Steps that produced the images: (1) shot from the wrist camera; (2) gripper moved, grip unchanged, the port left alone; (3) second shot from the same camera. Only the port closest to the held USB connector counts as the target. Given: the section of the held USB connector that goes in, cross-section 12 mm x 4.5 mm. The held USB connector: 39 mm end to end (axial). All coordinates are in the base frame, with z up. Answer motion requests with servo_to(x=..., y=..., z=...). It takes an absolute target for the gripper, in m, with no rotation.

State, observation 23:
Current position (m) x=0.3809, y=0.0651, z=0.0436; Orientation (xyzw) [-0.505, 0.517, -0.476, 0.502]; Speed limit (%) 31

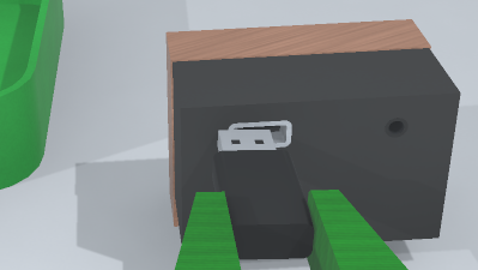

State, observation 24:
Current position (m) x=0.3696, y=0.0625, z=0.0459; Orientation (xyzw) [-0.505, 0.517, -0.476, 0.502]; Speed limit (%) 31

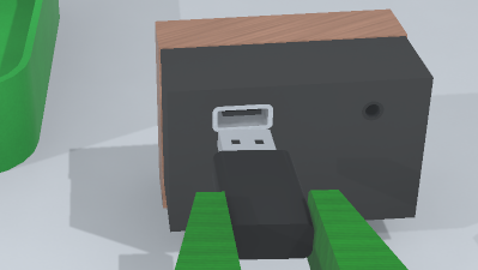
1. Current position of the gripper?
x=0.3696, y=0.0625, z=0.0459
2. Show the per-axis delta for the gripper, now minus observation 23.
x=-0.0113, y=-0.0026, z=0.0023
